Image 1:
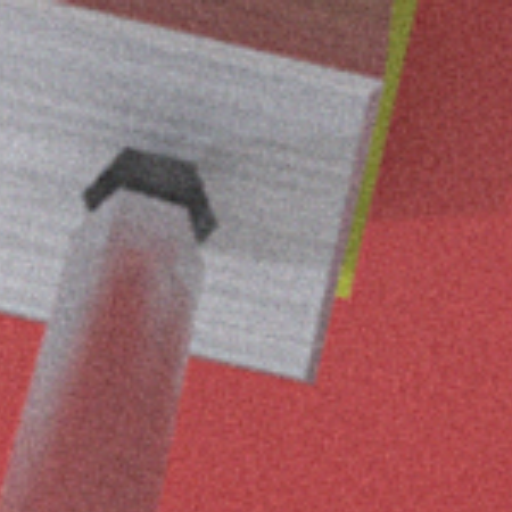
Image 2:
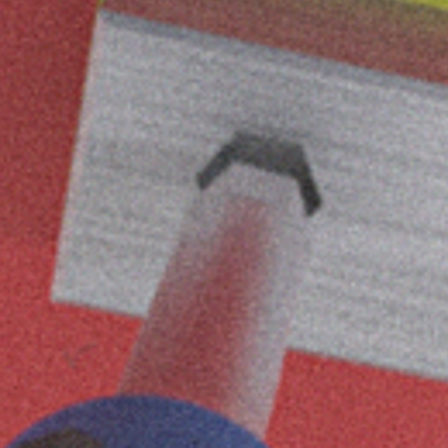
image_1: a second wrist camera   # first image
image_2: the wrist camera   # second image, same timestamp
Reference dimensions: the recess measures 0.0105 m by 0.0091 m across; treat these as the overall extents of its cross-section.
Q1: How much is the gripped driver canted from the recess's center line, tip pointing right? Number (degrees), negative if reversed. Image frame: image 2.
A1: +1
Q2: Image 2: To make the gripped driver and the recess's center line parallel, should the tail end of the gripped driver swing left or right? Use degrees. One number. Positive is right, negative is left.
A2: +1
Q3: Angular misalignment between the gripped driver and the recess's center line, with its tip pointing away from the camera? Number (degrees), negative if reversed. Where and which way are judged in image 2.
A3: +3
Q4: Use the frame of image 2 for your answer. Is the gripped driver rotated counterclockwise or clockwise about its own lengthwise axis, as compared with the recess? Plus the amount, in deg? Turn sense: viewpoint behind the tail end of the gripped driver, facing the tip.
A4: Clockwise, 5°
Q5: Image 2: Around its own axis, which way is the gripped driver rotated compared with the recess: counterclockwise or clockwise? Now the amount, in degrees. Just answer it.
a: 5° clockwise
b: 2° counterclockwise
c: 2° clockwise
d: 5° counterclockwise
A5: a
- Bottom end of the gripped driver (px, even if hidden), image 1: (140, 246)
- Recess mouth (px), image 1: (150, 210)
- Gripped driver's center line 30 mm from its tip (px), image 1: (90, 458)
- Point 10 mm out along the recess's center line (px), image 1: (134, 266)
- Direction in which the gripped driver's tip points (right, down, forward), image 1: [0.02, -0.64, 0.77]
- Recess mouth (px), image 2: (259, 190)
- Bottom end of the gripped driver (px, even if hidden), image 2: (251, 219)
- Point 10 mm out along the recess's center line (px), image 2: (248, 234)
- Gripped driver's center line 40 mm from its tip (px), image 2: (193, 405)
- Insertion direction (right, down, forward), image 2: [-0.03, -0.43, 0.90]
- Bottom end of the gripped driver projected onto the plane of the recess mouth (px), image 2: (259, 190)
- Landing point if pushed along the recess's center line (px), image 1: (150, 210)
